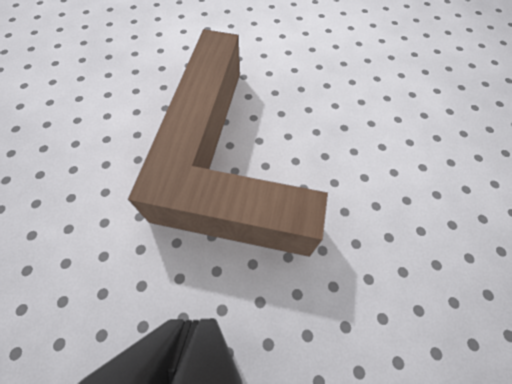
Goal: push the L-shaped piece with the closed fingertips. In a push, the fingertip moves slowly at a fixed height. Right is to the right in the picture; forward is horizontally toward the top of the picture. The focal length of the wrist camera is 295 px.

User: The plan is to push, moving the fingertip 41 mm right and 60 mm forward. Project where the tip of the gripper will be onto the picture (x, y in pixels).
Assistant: (298, 181)

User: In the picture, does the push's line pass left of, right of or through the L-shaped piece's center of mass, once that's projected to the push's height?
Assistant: Right of it

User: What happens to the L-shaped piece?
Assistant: It slides, and turns counterclockwise by about 30° (seen from above).
